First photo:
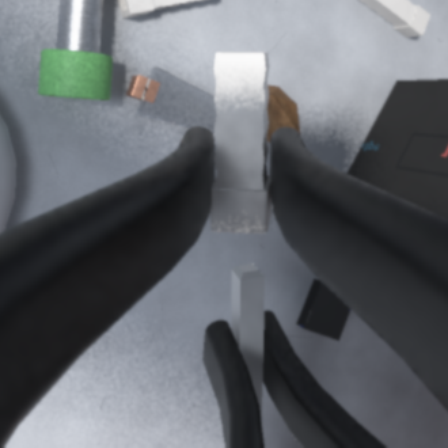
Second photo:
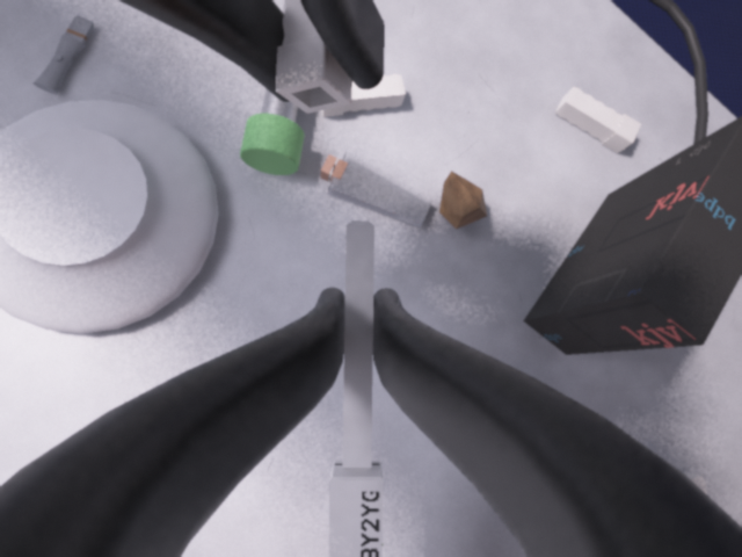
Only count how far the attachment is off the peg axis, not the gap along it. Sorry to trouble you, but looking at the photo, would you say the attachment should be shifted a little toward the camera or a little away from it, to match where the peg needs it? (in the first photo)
away
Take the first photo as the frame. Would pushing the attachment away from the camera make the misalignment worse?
No
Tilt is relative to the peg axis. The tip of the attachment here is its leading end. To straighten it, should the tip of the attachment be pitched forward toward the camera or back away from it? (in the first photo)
The tip should be pitched back away from the camera.
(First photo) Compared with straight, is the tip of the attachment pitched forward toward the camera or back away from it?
The tip is pitched forward toward the camera.
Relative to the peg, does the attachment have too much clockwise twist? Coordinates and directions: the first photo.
Yes.
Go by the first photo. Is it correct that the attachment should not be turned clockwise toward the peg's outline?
Yes
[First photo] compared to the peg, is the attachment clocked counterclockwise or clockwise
clockwise
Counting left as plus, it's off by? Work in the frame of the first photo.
1.6 mm
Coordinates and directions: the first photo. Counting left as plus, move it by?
-1.6 mm
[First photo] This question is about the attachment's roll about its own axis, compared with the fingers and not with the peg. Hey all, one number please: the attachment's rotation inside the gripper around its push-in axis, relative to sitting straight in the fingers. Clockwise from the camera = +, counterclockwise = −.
7.4°
